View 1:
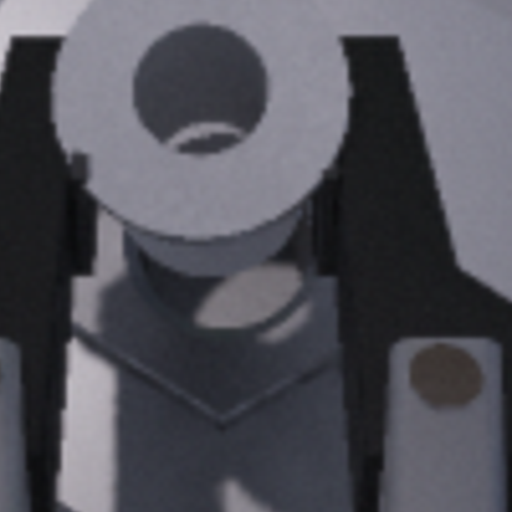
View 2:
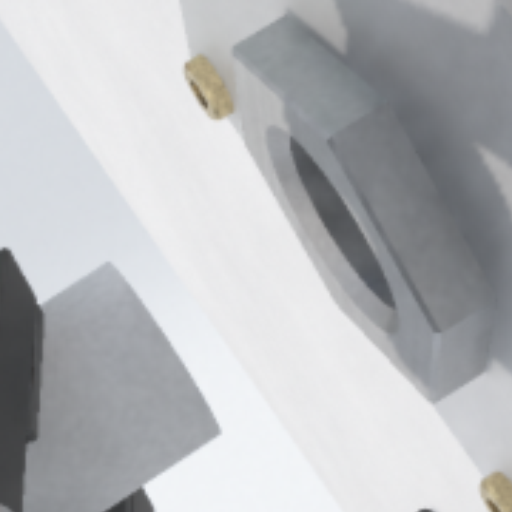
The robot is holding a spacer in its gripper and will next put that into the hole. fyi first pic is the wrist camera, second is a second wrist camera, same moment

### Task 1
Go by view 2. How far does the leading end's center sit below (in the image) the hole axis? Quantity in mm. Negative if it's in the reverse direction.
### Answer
1.0

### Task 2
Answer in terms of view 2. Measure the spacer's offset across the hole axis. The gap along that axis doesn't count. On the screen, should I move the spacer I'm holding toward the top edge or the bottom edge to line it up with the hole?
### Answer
top

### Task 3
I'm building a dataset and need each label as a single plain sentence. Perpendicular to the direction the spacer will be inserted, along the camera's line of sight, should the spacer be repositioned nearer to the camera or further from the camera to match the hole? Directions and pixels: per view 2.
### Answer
It should be repositioned nearer to the camera.

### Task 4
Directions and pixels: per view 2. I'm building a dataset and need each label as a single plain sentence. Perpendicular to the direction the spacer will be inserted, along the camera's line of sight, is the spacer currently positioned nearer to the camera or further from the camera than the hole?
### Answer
It is positioned further from the camera.

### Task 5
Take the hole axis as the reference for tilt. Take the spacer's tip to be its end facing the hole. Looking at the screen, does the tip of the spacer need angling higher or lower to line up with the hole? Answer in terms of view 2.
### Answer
Lower

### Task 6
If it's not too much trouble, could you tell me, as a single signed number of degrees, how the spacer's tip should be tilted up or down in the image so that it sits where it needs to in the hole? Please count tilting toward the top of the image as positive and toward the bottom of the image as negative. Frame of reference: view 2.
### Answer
-2°
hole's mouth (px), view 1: (224, 233)
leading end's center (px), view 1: (211, 180)
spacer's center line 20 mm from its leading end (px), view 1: (201, 99)
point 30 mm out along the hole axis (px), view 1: (228, 126)
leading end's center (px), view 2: (164, 347)
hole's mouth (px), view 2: (331, 230)
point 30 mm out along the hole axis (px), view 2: (4, 429)
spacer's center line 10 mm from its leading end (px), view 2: (57, 417)
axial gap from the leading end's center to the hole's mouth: 16.0 mm
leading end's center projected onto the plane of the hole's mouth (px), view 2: (335, 242)
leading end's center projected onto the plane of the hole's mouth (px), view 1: (210, 233)
